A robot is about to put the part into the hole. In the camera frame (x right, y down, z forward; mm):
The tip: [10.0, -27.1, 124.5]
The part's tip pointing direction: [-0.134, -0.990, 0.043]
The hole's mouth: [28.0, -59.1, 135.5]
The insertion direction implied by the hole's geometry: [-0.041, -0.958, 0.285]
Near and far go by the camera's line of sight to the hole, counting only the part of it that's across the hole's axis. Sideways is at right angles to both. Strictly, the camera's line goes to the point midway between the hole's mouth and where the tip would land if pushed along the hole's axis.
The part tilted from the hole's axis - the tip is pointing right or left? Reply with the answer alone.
Left
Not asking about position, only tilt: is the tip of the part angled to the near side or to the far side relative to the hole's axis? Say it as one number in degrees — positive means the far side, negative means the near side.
-15
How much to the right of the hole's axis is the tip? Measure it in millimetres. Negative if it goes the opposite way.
-18.8
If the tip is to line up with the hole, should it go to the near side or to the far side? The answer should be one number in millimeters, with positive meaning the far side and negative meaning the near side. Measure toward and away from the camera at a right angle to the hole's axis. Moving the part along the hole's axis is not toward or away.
5.1
